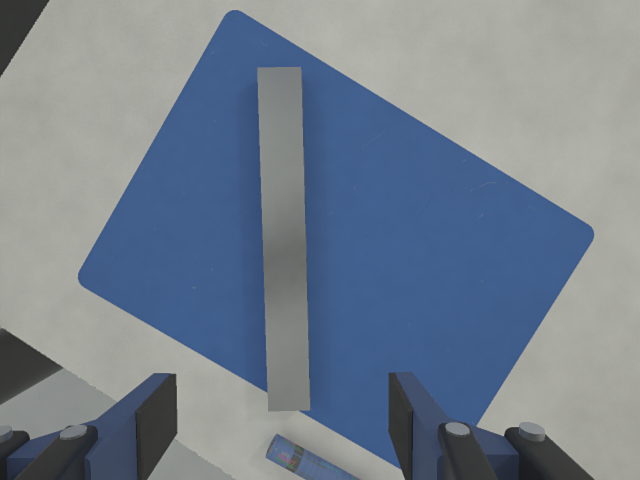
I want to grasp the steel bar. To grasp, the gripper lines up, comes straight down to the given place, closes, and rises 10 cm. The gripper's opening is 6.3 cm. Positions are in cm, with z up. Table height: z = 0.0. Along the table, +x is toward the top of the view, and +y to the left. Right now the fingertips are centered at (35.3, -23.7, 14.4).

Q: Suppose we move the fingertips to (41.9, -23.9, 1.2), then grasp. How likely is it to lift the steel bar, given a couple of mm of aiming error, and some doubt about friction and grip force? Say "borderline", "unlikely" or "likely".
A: borderline
